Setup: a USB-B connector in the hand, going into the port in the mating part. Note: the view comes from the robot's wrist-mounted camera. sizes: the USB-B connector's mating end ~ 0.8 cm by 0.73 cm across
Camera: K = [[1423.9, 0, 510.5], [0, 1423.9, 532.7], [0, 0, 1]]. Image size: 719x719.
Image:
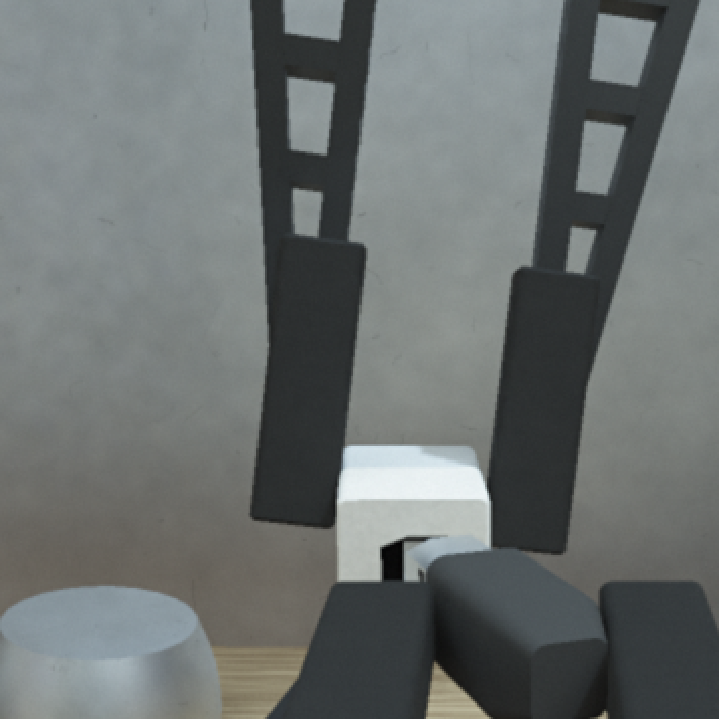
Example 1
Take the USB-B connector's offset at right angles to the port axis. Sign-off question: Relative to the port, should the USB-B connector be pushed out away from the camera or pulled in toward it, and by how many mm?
Out away from the camera, 2 mm
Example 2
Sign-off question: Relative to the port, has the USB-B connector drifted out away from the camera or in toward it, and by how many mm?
In toward the camera, 2 mm
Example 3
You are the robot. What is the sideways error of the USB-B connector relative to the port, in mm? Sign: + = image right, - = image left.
+3 mm
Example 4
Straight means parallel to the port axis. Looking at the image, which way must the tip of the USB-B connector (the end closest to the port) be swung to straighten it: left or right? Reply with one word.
right
